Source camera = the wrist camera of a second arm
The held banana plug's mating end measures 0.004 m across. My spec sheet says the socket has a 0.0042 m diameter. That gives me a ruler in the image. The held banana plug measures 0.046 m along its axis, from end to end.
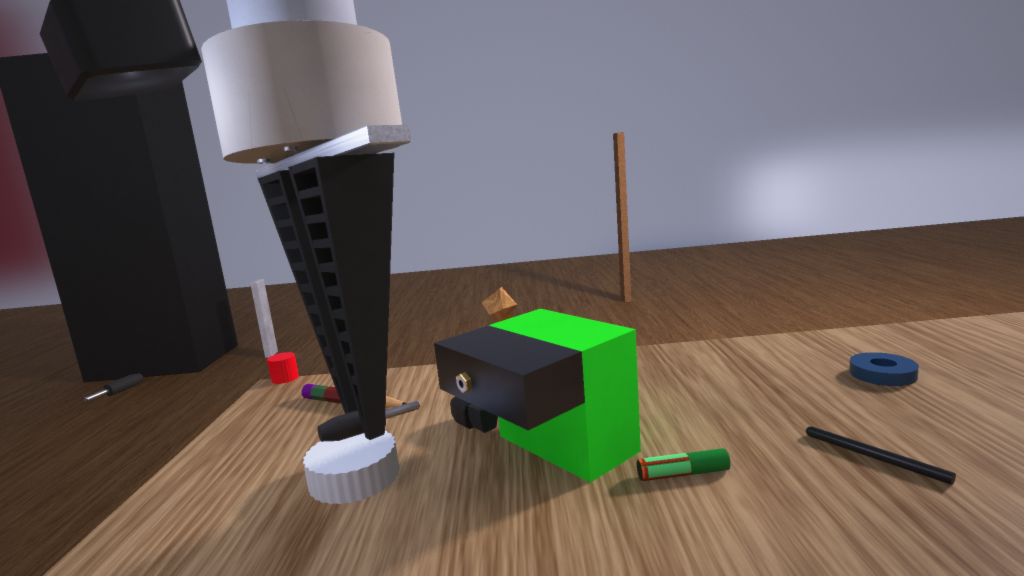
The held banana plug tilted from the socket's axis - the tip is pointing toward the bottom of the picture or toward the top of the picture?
down

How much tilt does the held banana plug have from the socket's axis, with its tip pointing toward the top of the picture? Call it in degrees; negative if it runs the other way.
-5

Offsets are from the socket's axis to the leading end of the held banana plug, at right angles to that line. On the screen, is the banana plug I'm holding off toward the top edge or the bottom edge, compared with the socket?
bottom

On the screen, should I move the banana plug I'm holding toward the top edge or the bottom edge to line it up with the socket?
top

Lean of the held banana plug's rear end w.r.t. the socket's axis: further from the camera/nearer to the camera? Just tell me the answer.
further

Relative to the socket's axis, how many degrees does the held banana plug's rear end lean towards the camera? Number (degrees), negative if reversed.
-4

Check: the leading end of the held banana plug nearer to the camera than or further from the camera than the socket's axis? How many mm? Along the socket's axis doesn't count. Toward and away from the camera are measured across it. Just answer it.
1.5 mm further

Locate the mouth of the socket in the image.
(461, 383)

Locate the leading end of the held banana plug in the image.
(418, 404)

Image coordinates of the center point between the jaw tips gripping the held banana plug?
(367, 431)

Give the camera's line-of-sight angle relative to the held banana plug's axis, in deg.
70

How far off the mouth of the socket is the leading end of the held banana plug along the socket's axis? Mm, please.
24.3 mm

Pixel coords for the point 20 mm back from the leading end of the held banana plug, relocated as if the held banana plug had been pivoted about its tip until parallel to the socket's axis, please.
(379, 420)

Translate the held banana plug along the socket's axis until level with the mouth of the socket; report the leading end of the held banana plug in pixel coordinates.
(461, 388)

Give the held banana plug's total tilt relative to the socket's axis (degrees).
6
